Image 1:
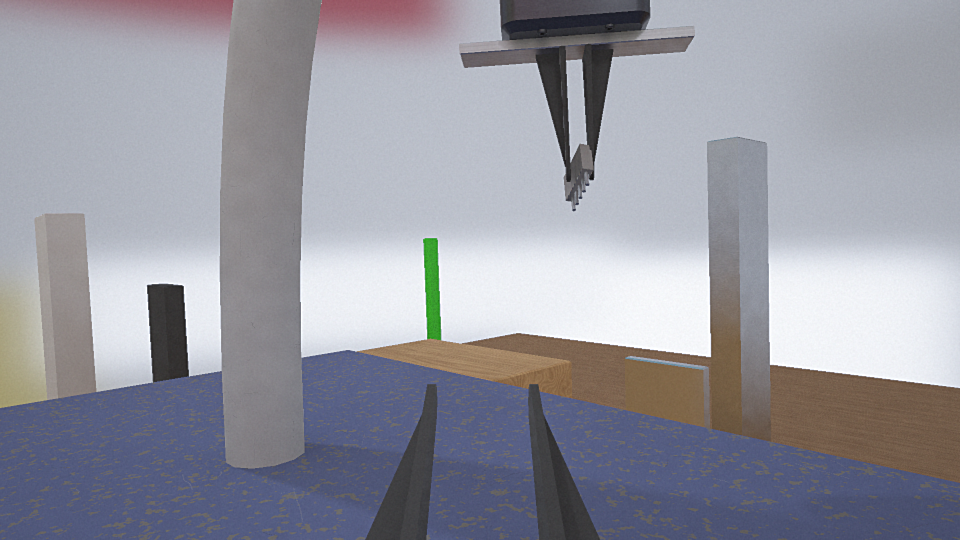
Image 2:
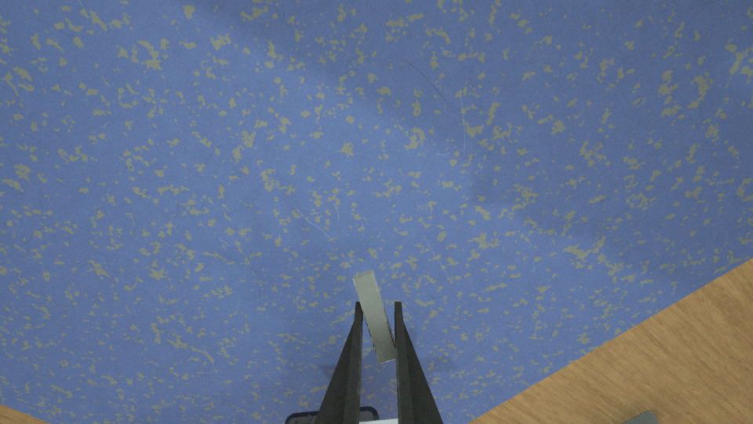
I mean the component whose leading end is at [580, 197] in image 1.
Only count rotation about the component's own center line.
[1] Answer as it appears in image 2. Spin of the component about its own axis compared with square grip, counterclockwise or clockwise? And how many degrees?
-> 18 degrees counterclockwise
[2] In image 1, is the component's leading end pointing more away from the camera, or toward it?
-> toward
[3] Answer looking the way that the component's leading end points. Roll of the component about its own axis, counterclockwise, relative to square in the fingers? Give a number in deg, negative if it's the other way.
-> 18
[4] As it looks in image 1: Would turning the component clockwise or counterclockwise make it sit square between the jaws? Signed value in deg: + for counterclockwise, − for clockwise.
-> 18
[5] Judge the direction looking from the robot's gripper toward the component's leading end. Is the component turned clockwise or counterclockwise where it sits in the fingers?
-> counterclockwise
